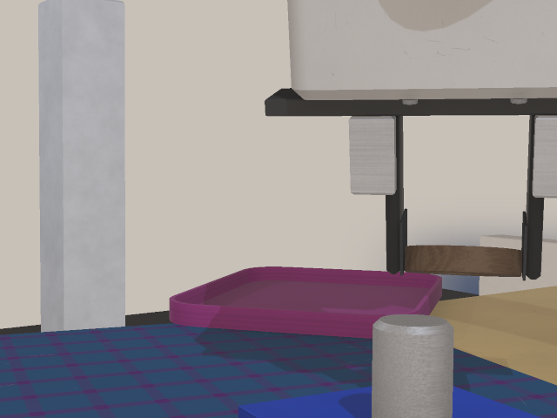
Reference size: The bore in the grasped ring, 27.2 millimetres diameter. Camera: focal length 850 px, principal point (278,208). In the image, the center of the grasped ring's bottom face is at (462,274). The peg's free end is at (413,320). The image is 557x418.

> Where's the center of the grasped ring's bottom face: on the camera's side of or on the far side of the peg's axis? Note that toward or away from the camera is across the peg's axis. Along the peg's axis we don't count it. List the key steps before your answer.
Bottom at (462,274), peg at (413,320)
Gap along the axis ≈ 9.7 mm
Pushed straight on, it lands at (461,301)
Its miss has a component of 20.9 px away from the camera
Scale that way ≈ 0.51 px/mm
Offset = 20.9 / 0.51 = 41.0 mm
=> far side

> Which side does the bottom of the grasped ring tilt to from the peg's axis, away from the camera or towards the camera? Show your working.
If it were straight, the grasped ring would be seen about 83° from end-on
It's seen about 91° from end-on
Its tail end leans 91 - 83 = 8° away from the camera, so its bottom points towards the camera
=> towards

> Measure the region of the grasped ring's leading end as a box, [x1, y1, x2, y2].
[404, 271, 521, 276]

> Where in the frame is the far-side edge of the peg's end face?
(414,314)

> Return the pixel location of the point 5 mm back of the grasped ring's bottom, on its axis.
(462,260)

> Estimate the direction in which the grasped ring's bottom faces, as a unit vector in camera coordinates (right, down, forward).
[-0.05, 0.99, -0.09]

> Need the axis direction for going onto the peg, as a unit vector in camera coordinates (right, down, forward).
[-0.01, 1.00, 0.06]

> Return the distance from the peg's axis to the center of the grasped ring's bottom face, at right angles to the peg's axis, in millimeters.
43.6

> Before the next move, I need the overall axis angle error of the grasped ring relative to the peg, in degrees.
9
